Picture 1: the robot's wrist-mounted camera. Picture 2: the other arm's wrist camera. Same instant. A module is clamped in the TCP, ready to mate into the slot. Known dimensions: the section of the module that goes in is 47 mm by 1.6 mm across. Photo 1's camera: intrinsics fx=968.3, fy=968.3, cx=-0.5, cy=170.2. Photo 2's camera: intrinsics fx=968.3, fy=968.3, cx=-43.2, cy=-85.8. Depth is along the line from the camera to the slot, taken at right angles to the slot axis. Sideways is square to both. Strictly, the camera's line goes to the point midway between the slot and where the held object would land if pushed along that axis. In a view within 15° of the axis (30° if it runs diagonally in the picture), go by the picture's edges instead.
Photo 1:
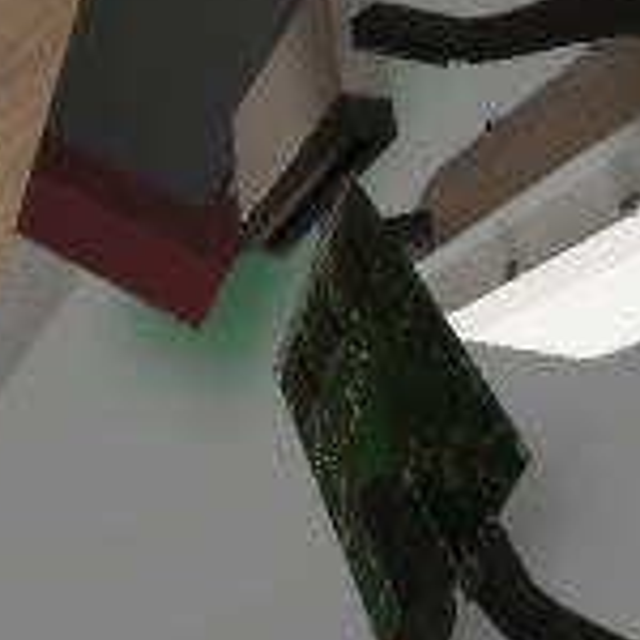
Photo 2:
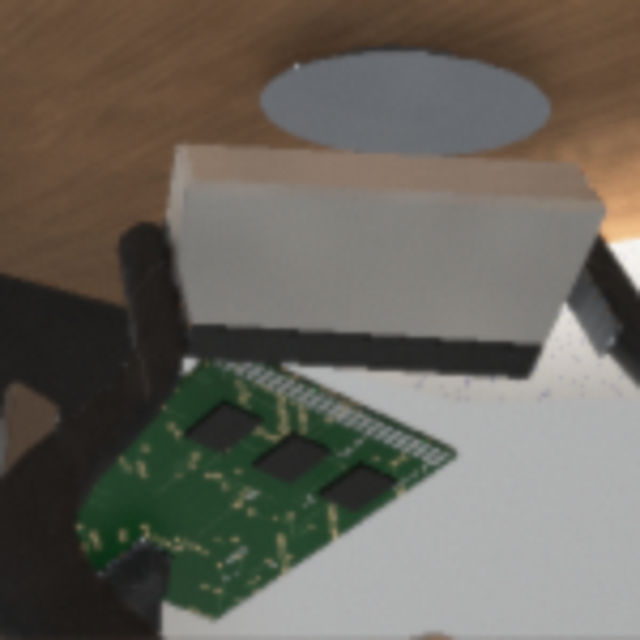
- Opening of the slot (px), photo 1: (311, 203)
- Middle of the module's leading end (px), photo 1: (310, 276)
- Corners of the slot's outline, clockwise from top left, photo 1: (357, 140), (376, 141), (274, 252), (259, 251)
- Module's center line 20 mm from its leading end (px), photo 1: (345, 350)
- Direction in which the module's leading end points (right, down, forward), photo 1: [-0.03, -0.53, 0.84]
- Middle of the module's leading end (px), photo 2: (345, 398)
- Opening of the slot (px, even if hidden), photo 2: (334, 342)
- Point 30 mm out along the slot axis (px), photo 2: (299, 459)
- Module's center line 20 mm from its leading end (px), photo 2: (263, 461)
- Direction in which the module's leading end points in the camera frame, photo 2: [0.51, -0.74, -0.43]
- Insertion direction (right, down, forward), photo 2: [0.00, -0.87, -0.49]
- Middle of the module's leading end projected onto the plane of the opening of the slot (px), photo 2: (363, 344)
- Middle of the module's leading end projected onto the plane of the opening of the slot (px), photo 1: (303, 212)
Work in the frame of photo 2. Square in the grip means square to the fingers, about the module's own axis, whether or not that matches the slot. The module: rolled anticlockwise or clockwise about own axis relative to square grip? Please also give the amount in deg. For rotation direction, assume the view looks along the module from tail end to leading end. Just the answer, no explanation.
9 degrees clockwise
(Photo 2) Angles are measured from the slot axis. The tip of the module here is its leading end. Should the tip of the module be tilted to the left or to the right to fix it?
The tip should be tilted to the left.
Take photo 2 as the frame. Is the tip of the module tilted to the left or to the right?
The tip is tilted to the right.
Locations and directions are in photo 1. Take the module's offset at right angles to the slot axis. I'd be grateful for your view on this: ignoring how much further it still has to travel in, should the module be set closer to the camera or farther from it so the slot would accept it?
closer
